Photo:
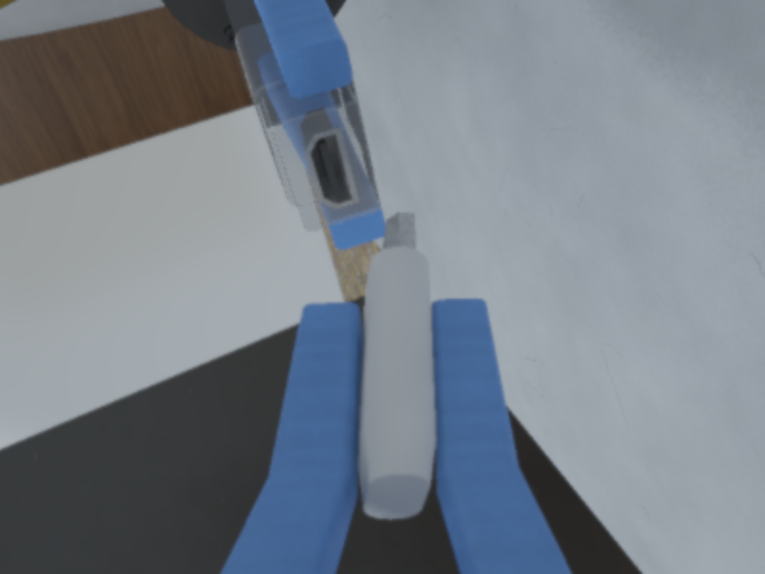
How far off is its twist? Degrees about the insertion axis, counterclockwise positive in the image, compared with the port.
-14.7
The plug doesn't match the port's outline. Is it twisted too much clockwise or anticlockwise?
clockwise
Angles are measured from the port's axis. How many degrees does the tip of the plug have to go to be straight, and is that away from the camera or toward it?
1.8°, away from the camera
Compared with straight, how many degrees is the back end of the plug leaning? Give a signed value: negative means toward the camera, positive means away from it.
+1.8°
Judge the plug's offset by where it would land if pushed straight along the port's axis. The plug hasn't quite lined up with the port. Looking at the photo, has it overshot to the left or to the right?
It has overshot to the right.
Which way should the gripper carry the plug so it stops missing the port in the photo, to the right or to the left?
It should carry it to the left.
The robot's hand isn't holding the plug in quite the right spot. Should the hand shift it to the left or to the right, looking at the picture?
It should shift it to the left.
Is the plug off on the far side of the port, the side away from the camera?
Yes
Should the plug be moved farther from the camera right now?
No
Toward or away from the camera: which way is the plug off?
Away from the camera
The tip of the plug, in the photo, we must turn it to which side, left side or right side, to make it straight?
left
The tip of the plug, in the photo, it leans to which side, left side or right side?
right
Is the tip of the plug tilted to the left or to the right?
The tip is tilted to the right.
